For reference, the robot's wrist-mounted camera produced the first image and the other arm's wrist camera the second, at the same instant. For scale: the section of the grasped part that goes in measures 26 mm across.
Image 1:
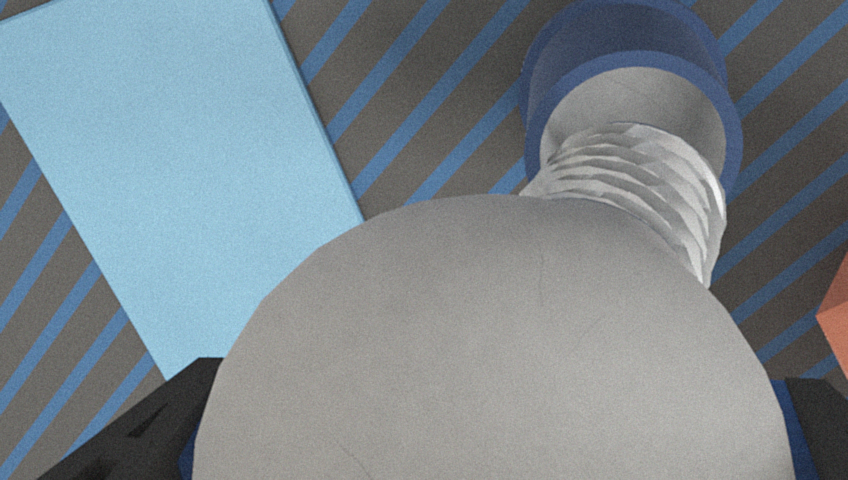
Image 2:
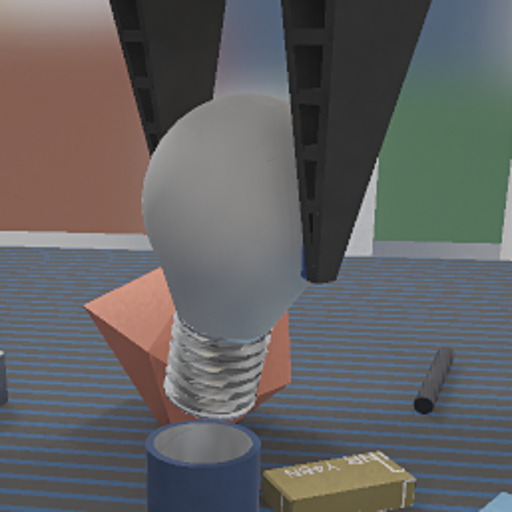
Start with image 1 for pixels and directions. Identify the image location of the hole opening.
(631, 154)
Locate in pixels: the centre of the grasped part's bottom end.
(629, 205)
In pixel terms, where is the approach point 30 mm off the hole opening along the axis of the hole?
(648, 252)
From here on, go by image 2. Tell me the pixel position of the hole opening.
(202, 442)
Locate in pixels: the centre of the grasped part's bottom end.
(209, 394)
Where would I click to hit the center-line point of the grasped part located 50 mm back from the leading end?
(241, 226)
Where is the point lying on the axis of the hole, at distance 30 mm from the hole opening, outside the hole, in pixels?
(203, 339)
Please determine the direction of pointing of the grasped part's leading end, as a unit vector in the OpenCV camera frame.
[-0.13, 0.81, 0.57]
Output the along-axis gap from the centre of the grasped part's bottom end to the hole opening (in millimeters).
14.5 mm
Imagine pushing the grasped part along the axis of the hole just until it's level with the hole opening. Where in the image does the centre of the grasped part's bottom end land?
(209, 442)
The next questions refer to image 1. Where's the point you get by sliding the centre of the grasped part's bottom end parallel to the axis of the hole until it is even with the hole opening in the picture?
(623, 163)
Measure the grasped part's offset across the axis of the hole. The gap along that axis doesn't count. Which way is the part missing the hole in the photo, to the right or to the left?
It's missing it to the left.
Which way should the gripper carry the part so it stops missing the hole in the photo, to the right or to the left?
It should carry it to the right.
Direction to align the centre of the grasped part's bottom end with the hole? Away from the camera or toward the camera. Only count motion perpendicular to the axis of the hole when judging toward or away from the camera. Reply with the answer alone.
Toward
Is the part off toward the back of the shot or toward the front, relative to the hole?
Toward the back
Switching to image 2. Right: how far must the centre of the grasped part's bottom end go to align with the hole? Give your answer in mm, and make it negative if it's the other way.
-1.7
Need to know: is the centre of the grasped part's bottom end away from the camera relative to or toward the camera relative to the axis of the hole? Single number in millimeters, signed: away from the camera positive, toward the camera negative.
-0.2
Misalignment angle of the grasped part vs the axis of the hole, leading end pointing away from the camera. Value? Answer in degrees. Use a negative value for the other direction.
13
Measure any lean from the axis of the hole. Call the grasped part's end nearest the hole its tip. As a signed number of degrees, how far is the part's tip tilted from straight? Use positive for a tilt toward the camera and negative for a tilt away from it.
-13°
